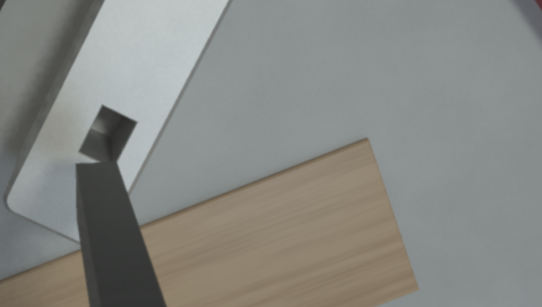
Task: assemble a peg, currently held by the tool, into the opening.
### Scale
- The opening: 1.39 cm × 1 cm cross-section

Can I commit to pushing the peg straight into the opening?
No. Swing the peg's back end 5 deg left and 2 deg up in the image, pivoting on its leading end. Roll it 27 deg clockwise, as seen from its back end. Shift the peg 3.0 mm right and 5.8 mm up in the image. Then guide it straight in.
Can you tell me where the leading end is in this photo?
[96, 189]
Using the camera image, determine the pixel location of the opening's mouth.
[107, 137]
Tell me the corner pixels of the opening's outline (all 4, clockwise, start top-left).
[102, 105], [136, 122], [112, 168], [79, 152]
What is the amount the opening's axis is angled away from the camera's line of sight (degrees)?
14 deg
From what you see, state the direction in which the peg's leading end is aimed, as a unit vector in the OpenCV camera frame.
[-0.13, -0.26, 0.96]
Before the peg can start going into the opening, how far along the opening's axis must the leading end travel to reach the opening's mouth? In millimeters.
Hard to tell when looking along the axis: about 18 to 40 mm. A side view would settle it.
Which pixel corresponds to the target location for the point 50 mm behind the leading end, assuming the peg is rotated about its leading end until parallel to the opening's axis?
[95, 277]
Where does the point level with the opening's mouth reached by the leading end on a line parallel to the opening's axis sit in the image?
[96, 158]
